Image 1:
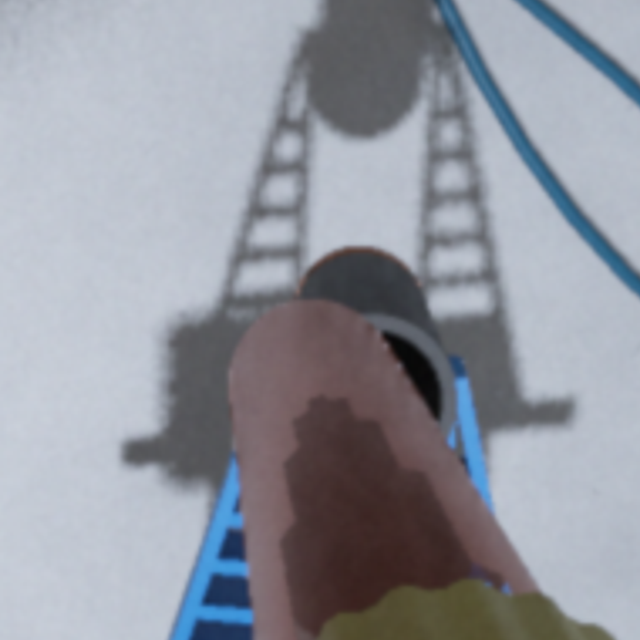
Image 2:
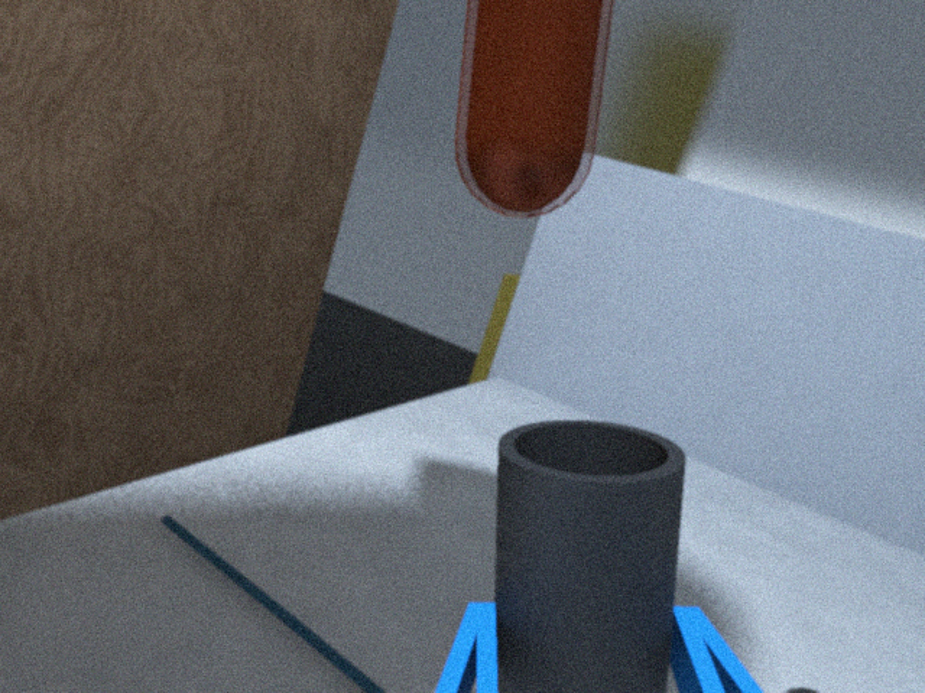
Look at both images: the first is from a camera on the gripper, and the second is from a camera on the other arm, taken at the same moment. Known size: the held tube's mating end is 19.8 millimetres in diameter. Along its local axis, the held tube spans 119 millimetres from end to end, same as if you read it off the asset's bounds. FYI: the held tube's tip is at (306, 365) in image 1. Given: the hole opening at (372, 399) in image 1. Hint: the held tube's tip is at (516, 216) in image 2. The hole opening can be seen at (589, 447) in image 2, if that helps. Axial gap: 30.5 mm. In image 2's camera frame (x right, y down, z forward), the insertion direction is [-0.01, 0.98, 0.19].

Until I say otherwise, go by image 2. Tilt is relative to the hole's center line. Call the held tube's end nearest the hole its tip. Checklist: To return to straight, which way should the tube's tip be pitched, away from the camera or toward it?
The tip should be pitched 2° away from the camera.
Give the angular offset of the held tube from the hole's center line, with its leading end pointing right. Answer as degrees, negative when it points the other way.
-5
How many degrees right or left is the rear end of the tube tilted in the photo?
5° right.
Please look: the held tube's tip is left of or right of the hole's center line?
Left
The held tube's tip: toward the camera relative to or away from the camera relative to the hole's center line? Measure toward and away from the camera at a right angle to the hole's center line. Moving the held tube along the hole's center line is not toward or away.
Away
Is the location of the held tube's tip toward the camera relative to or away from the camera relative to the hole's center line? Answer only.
Away
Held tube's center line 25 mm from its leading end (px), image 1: (324, 417)
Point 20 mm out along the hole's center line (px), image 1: (377, 439)
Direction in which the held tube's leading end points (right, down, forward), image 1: [-0.01, 0.00, 1.00]
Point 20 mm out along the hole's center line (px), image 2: (597, 299)
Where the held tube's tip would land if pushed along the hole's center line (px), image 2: (511, 420)
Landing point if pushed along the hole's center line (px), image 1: (307, 314)
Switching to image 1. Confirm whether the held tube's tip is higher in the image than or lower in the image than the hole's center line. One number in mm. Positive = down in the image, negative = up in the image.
-12
